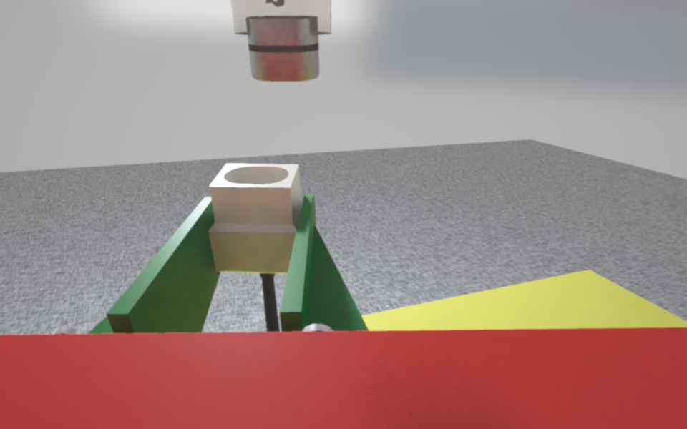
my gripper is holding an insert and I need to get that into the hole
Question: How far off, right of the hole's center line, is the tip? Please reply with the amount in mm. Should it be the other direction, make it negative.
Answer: 9
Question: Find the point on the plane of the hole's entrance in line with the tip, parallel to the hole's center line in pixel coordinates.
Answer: (292, 176)
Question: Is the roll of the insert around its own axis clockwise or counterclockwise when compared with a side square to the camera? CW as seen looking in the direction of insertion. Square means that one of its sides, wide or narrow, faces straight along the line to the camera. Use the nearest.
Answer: clockwise
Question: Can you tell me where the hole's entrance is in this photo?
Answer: (256, 174)
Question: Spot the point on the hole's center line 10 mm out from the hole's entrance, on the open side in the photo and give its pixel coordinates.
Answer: (251, 134)
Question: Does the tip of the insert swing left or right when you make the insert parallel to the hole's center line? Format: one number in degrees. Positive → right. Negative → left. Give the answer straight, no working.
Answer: 0
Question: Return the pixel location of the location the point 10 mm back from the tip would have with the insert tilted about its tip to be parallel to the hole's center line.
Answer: (282, 25)
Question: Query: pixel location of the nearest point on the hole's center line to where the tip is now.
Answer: (245, 76)
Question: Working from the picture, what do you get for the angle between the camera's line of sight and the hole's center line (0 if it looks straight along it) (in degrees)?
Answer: 67°
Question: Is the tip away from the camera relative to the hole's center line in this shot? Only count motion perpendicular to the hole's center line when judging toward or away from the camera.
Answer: no
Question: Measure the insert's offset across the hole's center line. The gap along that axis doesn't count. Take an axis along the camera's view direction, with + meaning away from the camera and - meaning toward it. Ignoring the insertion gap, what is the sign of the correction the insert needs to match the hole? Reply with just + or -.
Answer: +
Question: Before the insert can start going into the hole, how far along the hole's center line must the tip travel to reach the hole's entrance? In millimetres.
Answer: 23 mm
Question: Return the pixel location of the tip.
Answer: (285, 77)
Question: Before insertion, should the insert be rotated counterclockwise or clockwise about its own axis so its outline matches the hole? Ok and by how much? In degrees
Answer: 0°
